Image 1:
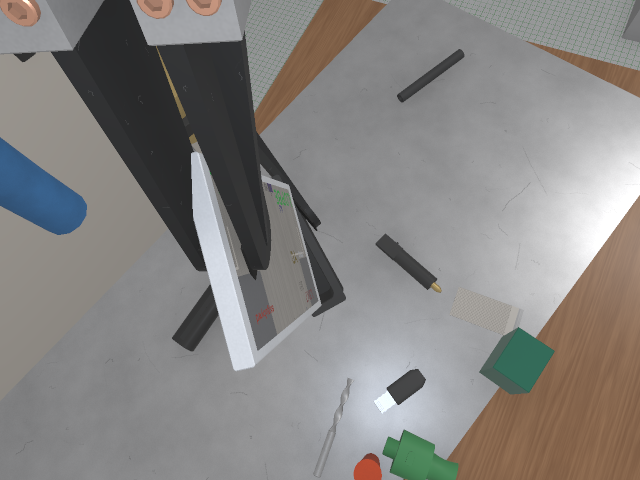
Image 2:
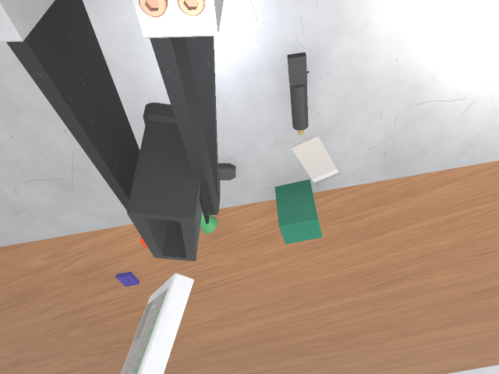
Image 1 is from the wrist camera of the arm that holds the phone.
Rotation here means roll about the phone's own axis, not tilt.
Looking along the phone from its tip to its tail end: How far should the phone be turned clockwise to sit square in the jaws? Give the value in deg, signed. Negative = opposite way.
-14

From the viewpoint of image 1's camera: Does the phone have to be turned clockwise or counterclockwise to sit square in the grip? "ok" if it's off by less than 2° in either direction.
clockwise
